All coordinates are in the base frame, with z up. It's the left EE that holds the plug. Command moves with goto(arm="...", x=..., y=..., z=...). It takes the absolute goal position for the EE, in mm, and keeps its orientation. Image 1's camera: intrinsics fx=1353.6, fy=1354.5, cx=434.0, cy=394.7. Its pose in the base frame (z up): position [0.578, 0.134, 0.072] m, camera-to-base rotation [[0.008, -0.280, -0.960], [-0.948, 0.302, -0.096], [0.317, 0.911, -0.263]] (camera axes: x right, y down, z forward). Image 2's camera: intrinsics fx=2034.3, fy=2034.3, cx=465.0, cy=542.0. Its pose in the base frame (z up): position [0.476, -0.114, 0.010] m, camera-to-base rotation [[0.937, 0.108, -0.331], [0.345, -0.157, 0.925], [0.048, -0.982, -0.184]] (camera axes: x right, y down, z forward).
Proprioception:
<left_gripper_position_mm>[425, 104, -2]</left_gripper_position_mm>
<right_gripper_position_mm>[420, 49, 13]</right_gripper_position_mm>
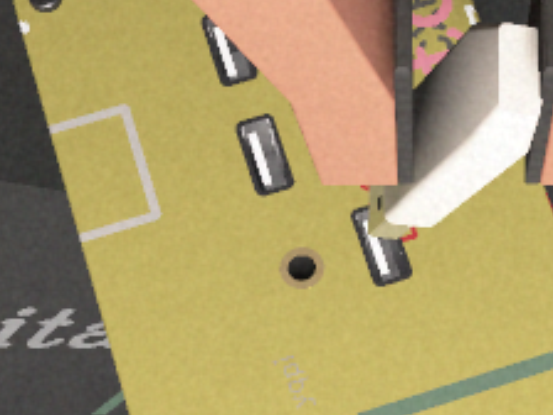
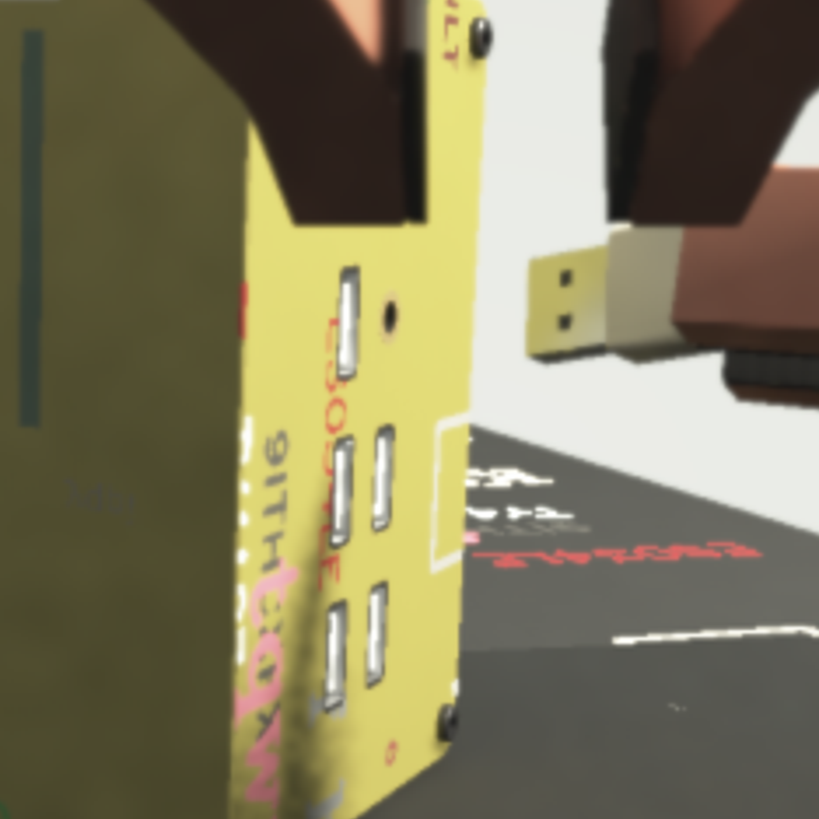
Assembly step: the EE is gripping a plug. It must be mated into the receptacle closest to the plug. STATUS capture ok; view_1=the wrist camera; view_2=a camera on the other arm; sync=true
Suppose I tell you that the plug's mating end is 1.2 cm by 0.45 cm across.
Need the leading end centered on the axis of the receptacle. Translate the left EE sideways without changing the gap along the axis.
goto(arm="left", x=425, y=104, z=-5)

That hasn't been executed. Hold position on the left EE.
goto(arm="left", x=425, y=104, z=-2)
